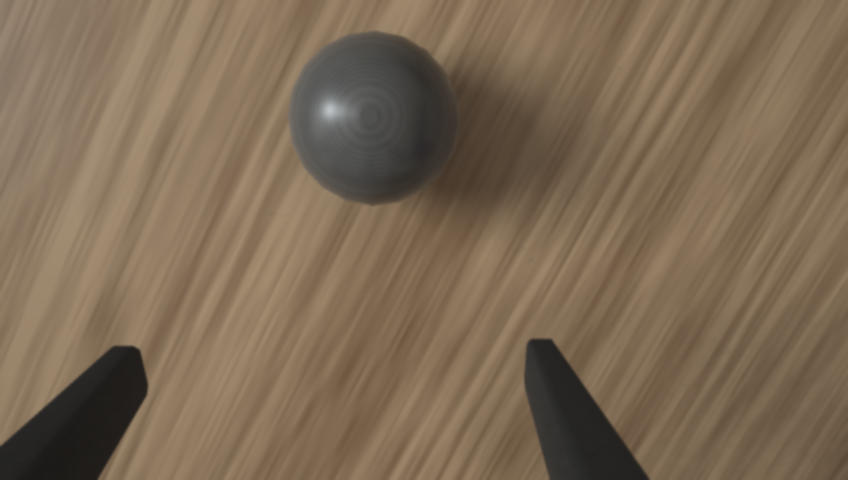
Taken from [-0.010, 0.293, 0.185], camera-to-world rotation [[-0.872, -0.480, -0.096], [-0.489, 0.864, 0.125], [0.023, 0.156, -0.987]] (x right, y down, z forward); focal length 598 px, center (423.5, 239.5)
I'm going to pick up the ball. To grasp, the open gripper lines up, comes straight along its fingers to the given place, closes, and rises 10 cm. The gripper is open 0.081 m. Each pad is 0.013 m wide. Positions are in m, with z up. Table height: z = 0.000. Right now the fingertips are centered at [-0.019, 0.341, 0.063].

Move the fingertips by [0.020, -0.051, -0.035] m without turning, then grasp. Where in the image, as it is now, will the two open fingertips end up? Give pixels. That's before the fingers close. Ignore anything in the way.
[219, 115] and [535, 112]

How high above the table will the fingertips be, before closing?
0.028 m

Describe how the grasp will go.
It's held firmly, and lifts cleanly.

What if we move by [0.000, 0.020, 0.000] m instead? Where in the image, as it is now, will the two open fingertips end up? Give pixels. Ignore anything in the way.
[105, 444] and [479, 437]

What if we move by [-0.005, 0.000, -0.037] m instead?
[221, 327] and [516, 322]
